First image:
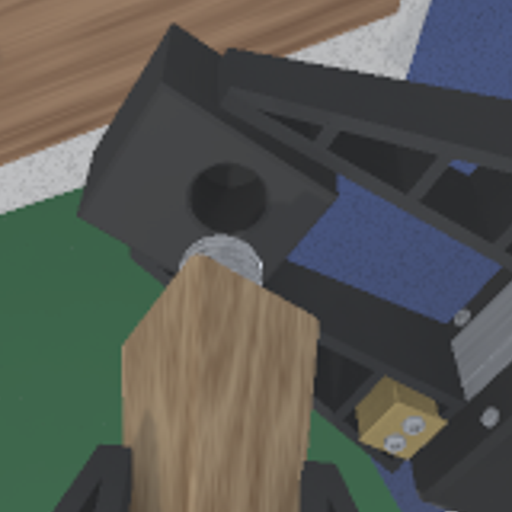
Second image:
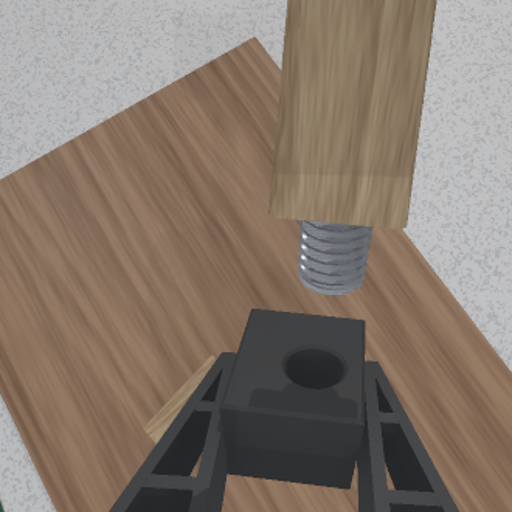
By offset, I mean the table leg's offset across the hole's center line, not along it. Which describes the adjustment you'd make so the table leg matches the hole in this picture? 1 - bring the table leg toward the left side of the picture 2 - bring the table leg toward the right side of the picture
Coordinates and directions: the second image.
1
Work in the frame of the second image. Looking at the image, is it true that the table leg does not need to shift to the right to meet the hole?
Yes
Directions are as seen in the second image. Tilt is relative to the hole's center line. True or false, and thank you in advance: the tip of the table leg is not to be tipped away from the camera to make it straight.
True
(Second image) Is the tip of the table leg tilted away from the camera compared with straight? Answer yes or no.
yes
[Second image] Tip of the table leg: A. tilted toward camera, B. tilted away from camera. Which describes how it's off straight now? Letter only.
B
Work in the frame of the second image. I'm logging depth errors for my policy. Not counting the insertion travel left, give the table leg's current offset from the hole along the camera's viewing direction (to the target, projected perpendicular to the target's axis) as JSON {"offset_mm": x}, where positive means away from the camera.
{"offset_mm": 1.4}
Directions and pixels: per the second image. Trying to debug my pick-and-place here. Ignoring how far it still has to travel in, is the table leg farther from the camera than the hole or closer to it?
Farther
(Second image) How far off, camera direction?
1.4 mm too far from the camera.
